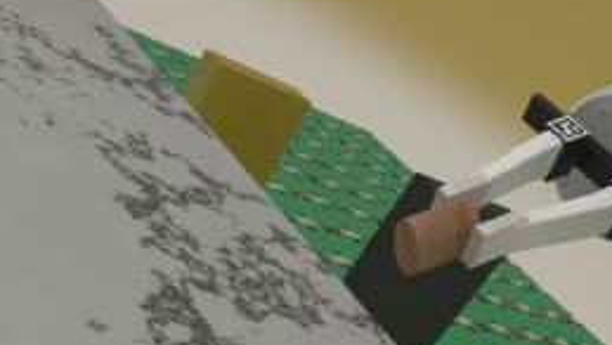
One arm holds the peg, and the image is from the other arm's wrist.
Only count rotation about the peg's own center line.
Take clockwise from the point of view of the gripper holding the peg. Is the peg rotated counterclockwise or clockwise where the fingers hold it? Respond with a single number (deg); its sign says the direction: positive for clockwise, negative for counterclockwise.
+28
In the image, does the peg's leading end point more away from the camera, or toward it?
toward
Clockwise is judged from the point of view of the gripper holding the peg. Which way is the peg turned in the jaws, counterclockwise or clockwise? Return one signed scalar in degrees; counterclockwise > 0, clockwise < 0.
-28
